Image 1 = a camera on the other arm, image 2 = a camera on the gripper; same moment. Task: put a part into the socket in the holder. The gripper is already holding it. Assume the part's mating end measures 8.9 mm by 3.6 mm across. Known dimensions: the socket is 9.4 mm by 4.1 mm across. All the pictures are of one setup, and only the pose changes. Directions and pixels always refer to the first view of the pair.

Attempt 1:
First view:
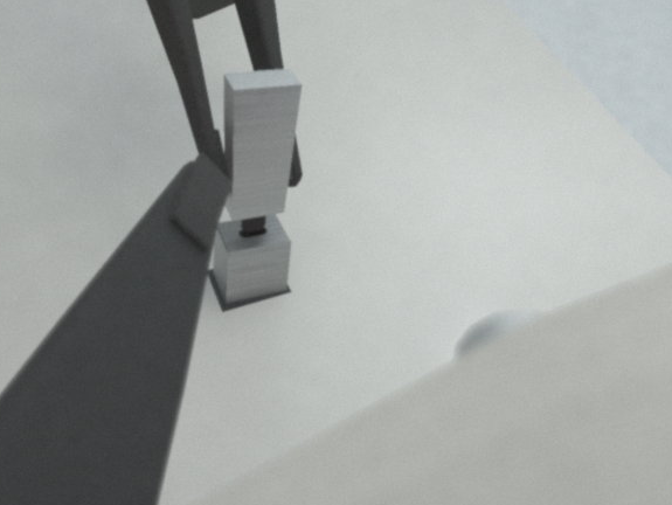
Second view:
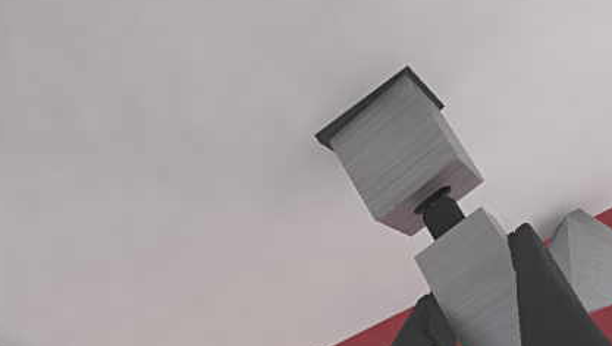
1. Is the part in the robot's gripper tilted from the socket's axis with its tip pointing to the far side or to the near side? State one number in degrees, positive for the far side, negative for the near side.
0
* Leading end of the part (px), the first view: (253, 228)
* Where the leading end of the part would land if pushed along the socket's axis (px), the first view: (252, 231)
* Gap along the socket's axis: 1.5 mm

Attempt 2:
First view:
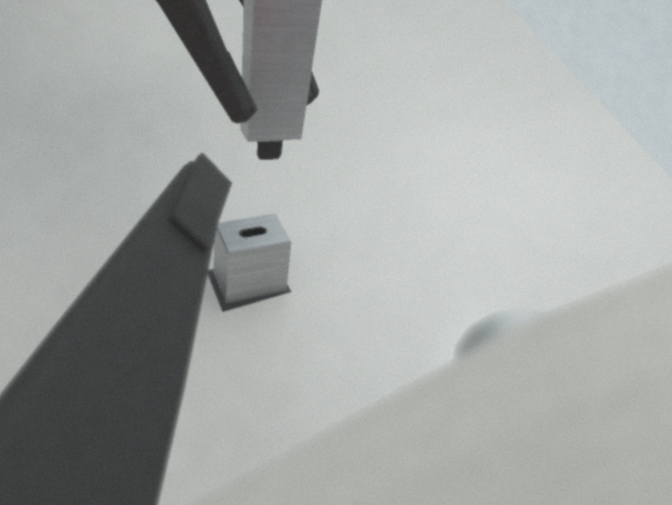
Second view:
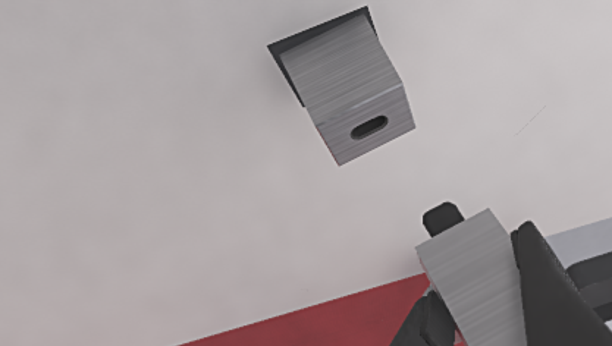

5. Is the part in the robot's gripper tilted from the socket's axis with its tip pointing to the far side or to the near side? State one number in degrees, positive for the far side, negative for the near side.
-6
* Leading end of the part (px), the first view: (268, 158)
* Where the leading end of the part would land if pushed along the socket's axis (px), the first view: (263, 226)
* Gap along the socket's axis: 29.7 mm

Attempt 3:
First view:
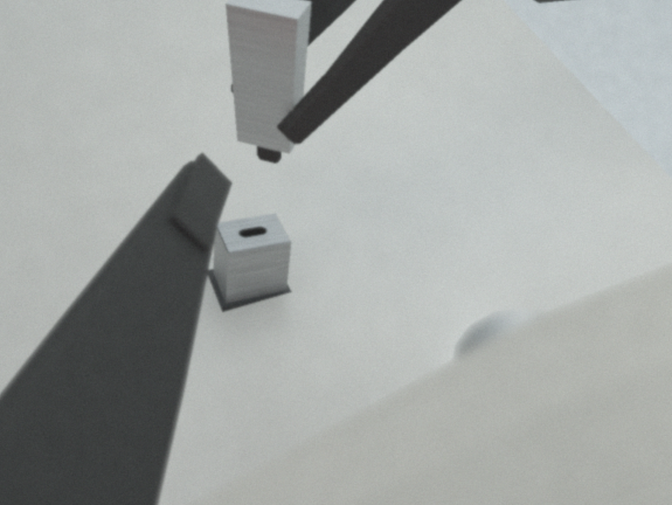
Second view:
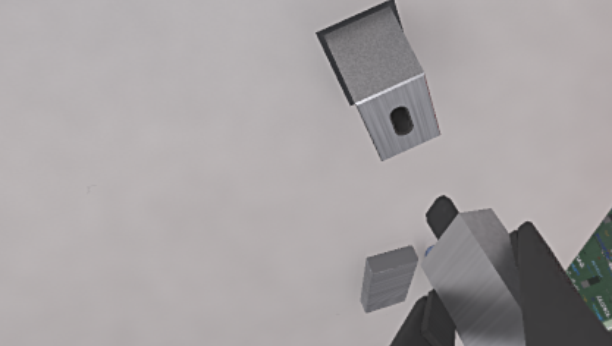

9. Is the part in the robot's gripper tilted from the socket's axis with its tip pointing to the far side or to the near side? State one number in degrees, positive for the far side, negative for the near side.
7
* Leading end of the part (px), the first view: (269, 159)
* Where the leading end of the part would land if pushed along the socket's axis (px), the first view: (263, 226)
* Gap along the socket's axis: 29.2 mm

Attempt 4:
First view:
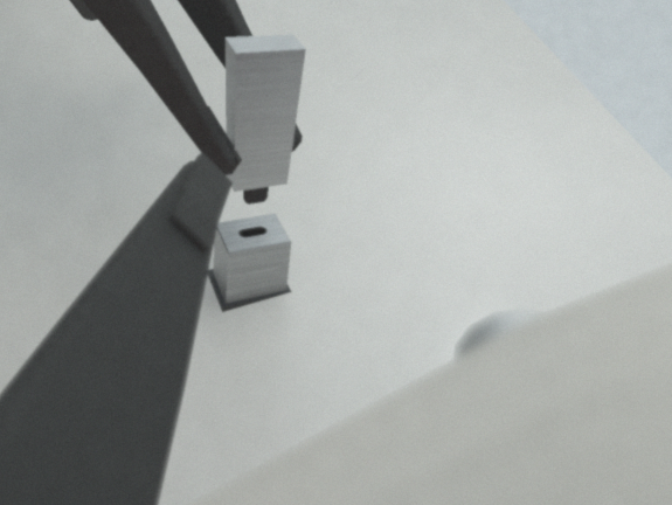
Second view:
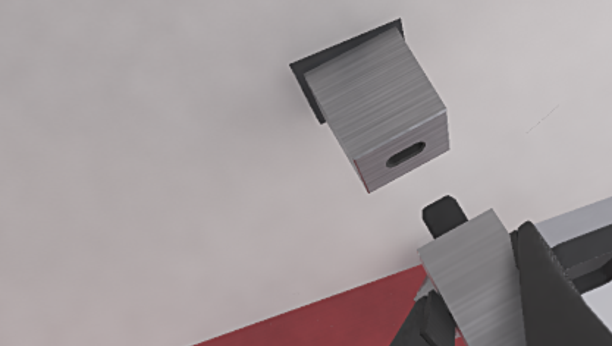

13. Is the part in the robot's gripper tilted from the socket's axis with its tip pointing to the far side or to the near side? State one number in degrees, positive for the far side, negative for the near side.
0
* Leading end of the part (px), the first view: (255, 200)
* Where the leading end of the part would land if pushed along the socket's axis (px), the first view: (253, 232)
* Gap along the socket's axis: 13.8 mm

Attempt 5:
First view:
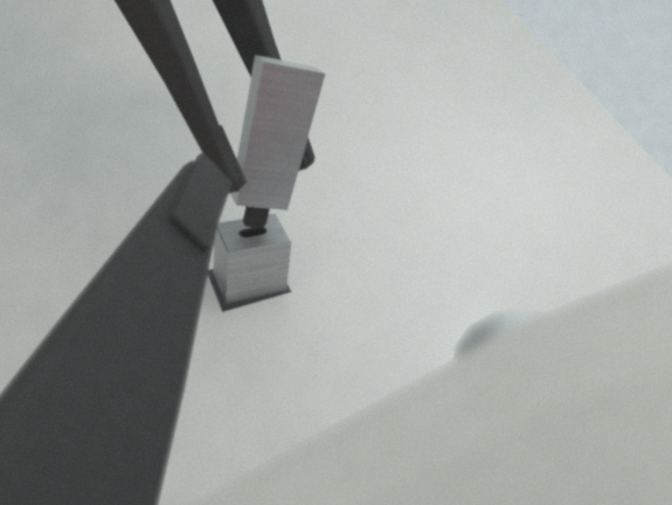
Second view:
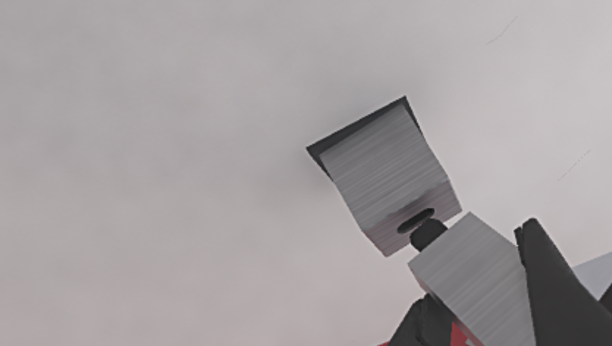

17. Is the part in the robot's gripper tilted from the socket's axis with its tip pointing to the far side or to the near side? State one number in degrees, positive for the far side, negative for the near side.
-17
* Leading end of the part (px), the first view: (253, 225)
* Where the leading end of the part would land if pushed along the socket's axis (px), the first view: (253, 231)
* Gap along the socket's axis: 2.7 mm

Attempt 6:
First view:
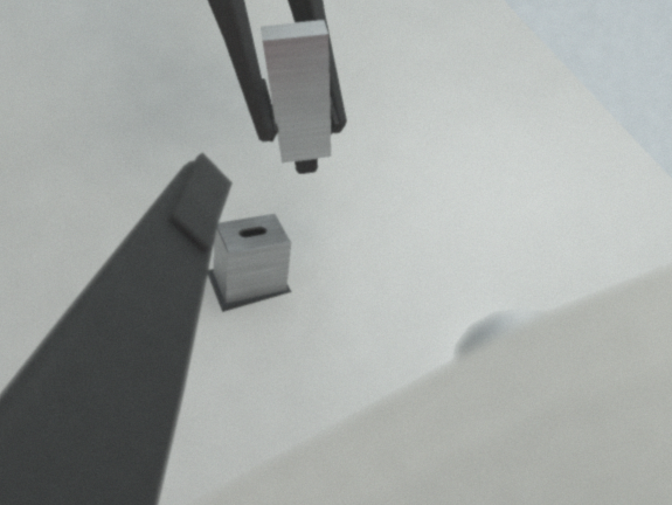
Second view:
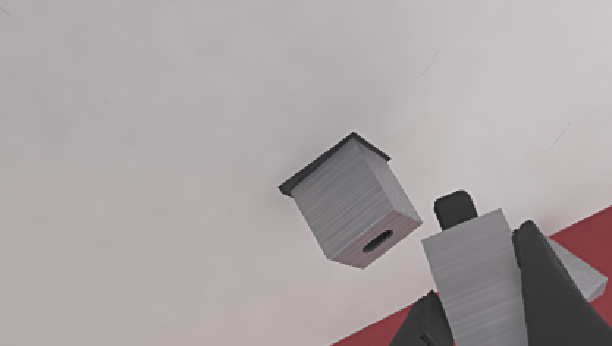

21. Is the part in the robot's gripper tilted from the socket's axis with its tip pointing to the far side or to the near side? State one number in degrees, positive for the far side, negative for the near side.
3
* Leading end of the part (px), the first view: (307, 171)
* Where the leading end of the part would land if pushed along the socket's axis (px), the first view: (304, 194)
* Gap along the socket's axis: 10.9 mm
